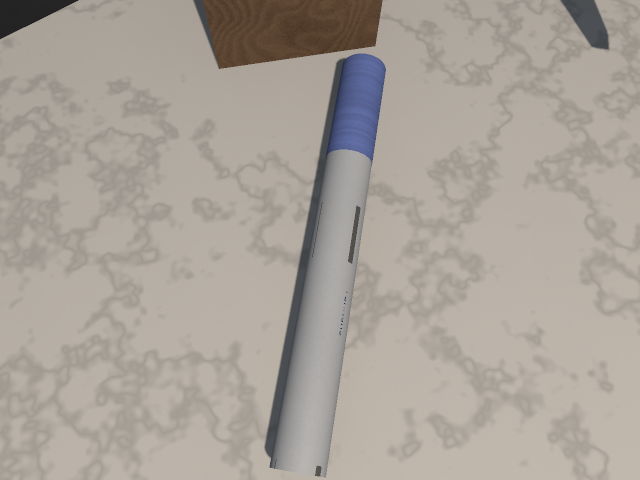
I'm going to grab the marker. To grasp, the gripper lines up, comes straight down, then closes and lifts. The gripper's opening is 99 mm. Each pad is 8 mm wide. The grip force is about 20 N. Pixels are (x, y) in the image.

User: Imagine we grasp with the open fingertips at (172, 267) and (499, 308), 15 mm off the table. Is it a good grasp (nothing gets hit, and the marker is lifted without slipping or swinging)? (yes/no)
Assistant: no

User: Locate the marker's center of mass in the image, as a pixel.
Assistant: (335, 240)
